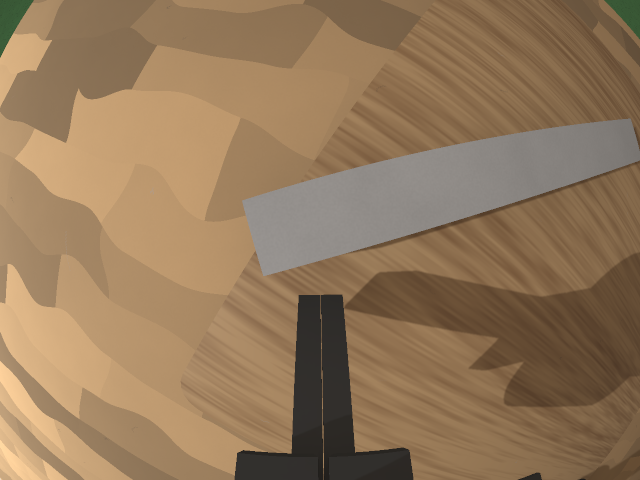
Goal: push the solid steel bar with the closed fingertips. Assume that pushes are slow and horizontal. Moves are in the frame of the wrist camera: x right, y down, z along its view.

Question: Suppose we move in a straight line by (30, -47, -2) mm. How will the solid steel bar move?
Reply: It slides, and turns clockwise by about 15° (seen from above).
